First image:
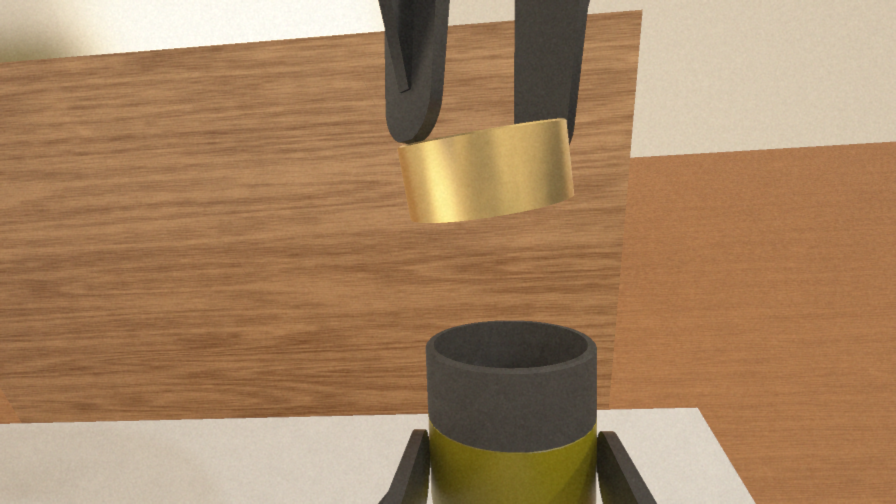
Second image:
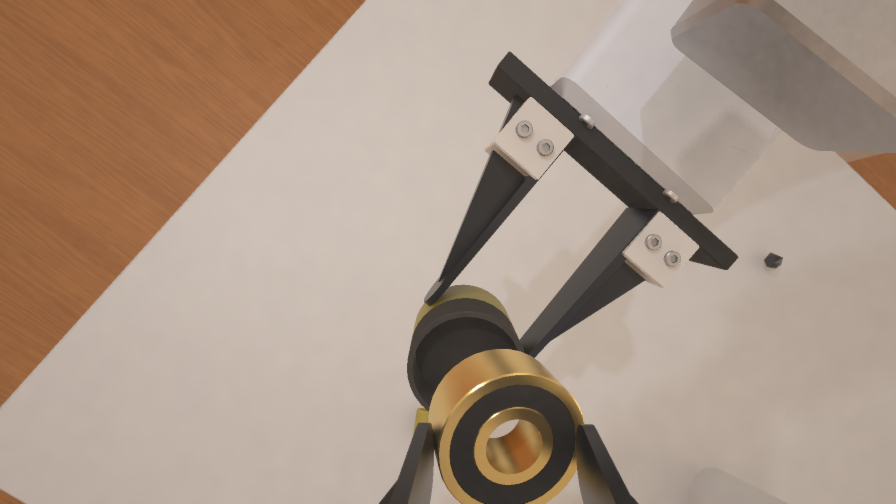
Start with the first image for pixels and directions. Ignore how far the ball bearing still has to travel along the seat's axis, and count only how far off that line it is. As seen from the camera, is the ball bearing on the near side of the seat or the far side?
near

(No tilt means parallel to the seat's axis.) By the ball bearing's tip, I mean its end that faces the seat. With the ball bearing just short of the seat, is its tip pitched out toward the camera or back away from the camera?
Back away from the camera

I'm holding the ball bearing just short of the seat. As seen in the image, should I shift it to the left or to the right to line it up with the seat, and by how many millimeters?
To the right, 3 mm

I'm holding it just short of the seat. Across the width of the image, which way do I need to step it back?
To the right.

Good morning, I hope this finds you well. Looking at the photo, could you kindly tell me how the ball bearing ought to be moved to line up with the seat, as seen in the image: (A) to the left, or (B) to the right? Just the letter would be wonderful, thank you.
B

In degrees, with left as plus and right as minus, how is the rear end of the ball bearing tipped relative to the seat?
+7.0°

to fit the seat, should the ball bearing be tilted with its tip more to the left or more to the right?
left
